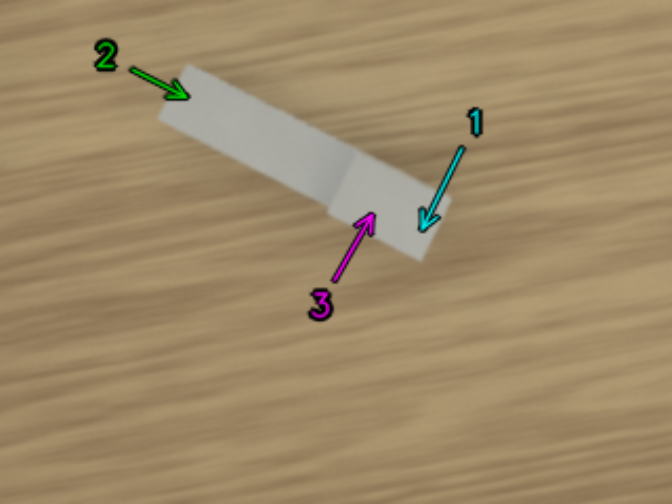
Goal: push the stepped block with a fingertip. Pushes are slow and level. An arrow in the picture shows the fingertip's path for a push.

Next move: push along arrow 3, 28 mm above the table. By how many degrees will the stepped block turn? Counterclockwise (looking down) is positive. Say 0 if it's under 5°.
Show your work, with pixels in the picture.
The push goes from [334, 280] to [371, 215].
In the picture, it goes mostly up.
The center of mass is at [329, 170]. Projected to the push's height, it's at [324, 171].
The push's line passes right of the center of mass.
Pushing up, right of the center of mass, turns it counterclockwise.
Answer: 23
